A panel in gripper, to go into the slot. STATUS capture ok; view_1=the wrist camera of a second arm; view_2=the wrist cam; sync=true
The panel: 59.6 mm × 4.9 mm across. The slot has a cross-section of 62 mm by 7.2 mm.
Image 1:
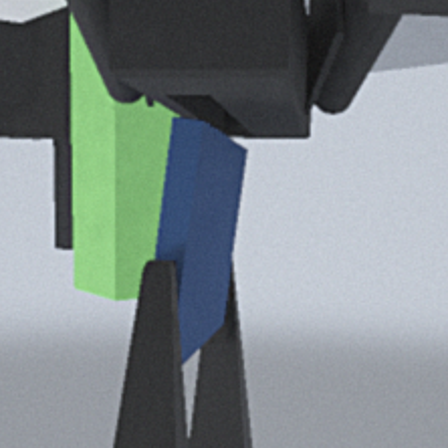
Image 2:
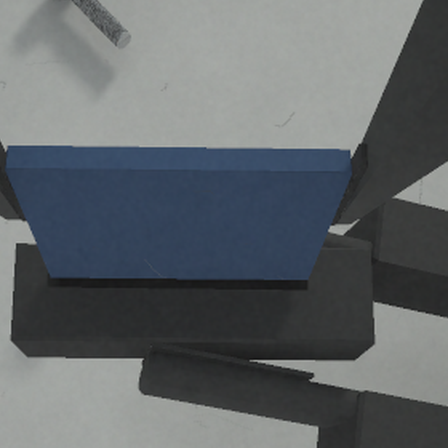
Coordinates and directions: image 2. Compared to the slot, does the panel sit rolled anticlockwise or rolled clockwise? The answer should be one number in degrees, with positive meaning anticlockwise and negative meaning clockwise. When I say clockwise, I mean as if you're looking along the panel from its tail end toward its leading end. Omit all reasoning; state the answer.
0
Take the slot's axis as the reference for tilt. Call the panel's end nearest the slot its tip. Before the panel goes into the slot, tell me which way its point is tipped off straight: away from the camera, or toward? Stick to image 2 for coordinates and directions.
Toward
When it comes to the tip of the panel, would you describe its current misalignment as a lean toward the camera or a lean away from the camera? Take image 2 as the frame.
Toward
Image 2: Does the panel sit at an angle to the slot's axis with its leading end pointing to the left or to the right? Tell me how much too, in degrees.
0°
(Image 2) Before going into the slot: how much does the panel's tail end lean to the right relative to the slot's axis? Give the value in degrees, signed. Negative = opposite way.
0
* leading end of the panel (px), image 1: (217, 135)
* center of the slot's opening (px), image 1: (218, 119)
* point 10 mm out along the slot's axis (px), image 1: (217, 171)
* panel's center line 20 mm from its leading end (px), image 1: (203, 238)
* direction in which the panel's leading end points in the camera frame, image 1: [0.14, -0.98, -0.14]
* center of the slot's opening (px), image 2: (178, 274)
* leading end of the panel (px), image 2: (179, 269)
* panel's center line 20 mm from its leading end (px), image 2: (179, 224)
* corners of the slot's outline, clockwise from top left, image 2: (48, 258), (307, 261), (308, 290), (46, 287)
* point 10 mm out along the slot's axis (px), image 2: (178, 258)
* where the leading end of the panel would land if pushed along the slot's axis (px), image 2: (179, 274)
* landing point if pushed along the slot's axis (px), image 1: (218, 119)
